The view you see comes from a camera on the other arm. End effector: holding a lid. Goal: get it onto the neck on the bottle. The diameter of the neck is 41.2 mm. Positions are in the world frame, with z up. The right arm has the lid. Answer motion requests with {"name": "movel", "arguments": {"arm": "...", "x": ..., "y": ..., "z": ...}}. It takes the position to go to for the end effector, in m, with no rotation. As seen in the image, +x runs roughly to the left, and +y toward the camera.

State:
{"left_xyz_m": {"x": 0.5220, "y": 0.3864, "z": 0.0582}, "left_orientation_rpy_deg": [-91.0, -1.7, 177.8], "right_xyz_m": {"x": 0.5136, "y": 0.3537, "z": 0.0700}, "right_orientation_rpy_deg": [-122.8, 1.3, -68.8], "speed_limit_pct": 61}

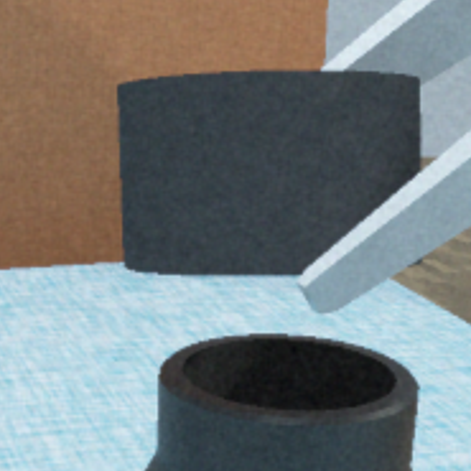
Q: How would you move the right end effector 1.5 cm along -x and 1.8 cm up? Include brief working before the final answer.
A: Now at {"x": 0.5136, "y": 0.3537, "z": 0.0700}
Move by {"x": -0.0150, "y": 0.0000, "z": 0.0180}
x: 0.5136 - 0.0150 = 0.4986
y: 0.3537 + 0.0000 = 0.3537
z: 0.0700 + 0.0180 = 0.0880
So: {"name": "movel", "arguments": {"arm": "right", "x": 0.4986, "y": 0.3537, "z": 0.0880}}

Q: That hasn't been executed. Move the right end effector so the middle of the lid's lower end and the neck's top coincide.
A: {"name": "movel", "arguments": {"arm": "right", "x": 0.5103, "y": 0.3557, "z": 0.0530}}
